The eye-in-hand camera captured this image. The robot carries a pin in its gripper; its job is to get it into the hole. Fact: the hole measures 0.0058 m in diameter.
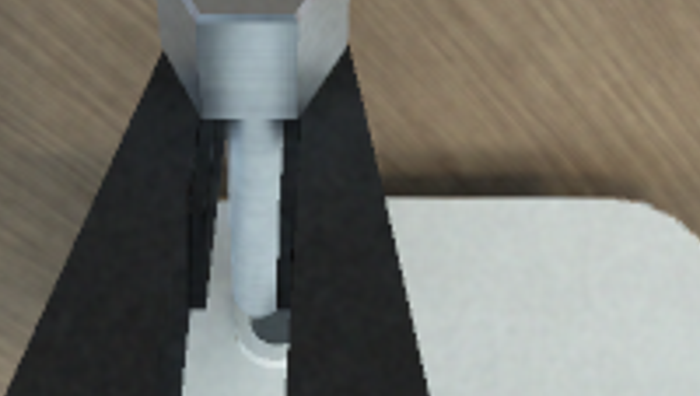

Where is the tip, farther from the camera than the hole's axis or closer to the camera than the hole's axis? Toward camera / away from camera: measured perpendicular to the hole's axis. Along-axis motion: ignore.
farther
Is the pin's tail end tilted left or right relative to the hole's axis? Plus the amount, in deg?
0 degrees
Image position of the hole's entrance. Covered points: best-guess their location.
(278, 316)
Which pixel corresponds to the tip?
(260, 290)
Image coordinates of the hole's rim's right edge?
(306, 314)
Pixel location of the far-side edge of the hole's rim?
(277, 288)
